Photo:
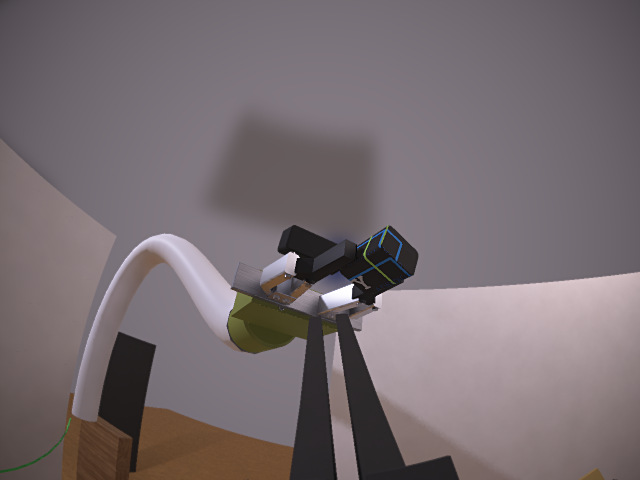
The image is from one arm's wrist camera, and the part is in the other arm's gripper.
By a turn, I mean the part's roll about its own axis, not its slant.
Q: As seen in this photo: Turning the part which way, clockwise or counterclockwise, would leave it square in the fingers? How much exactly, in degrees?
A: 20° counterclockwise

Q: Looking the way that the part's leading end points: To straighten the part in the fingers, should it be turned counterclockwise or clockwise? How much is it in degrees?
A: 20° clockwise

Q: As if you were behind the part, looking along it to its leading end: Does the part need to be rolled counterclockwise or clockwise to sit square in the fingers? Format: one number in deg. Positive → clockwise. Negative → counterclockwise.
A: 20
